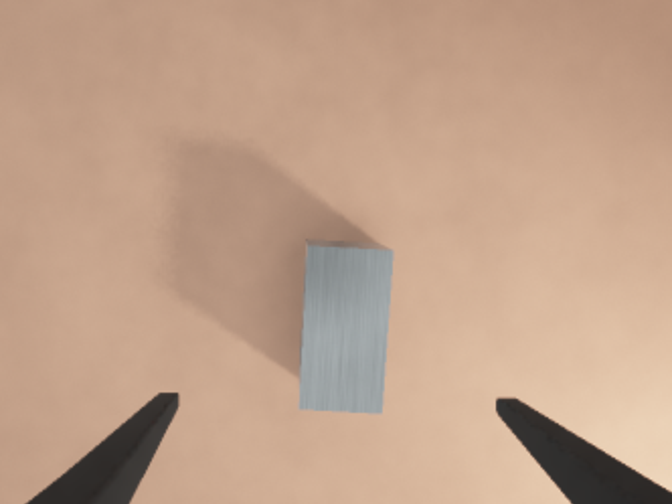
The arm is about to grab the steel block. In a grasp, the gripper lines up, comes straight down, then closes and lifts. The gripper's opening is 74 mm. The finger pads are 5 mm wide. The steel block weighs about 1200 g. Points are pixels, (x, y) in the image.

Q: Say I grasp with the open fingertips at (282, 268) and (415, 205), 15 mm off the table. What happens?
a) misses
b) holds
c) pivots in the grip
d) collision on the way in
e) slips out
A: e
